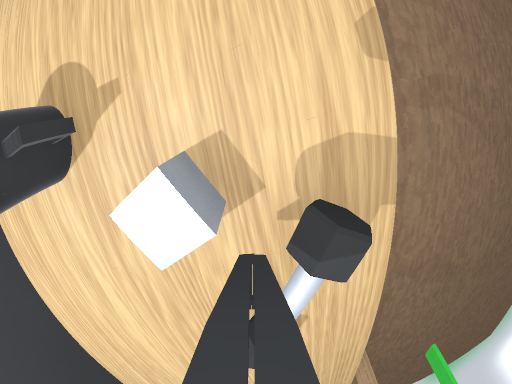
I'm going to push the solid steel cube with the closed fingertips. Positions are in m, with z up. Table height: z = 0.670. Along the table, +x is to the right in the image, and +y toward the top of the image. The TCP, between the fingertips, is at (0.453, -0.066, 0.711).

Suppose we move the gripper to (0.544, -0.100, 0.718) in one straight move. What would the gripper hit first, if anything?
The dumbbell

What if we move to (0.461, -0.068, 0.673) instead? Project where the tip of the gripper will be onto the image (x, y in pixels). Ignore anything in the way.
(263, 229)

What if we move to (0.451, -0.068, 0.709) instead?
(249, 257)

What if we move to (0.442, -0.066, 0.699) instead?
(237, 246)
